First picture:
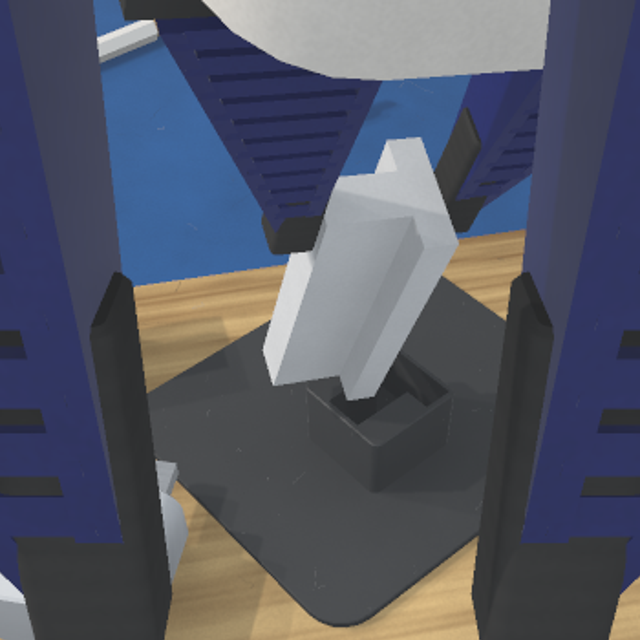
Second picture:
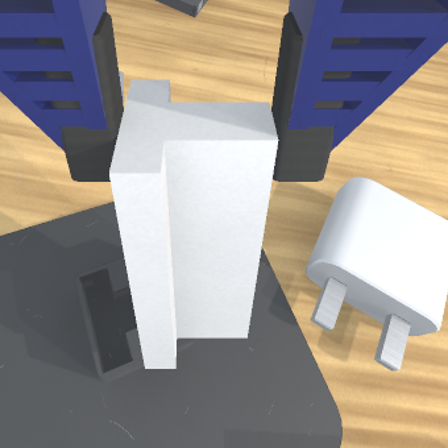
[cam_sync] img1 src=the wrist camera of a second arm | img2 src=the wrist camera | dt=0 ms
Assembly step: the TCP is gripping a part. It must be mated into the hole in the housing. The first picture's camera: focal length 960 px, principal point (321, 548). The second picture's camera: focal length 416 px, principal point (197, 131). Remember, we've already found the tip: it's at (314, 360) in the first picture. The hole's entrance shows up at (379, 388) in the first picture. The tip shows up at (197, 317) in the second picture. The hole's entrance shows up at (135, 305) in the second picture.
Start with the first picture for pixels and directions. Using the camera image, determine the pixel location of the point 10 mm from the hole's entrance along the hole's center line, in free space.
(380, 361)

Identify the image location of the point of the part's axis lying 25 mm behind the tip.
(336, 306)

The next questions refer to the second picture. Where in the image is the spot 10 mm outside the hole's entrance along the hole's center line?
(136, 298)

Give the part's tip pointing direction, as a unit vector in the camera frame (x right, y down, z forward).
[0.00, 0.78, 0.62]

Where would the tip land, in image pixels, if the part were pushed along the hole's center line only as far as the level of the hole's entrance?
(192, 324)

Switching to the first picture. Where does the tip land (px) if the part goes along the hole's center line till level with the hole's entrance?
(315, 391)

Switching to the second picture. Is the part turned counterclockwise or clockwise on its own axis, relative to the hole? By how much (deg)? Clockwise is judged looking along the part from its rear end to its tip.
23° clockwise

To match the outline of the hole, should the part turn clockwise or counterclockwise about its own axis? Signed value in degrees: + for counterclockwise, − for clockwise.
23

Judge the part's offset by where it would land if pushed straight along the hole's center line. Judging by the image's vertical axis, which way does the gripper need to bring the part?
Up

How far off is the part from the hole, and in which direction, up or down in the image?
4.6 mm down

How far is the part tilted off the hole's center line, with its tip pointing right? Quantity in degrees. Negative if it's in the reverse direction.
7

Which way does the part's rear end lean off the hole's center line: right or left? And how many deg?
7° left

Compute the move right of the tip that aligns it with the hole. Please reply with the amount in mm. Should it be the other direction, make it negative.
-16.1

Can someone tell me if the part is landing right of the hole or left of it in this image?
It's landing right of it.

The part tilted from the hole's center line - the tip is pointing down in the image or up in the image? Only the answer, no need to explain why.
Down

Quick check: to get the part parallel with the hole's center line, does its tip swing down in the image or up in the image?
Up

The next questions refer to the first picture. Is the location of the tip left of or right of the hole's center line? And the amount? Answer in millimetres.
16.7 mm left

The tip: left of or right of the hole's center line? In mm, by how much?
16.7 mm left
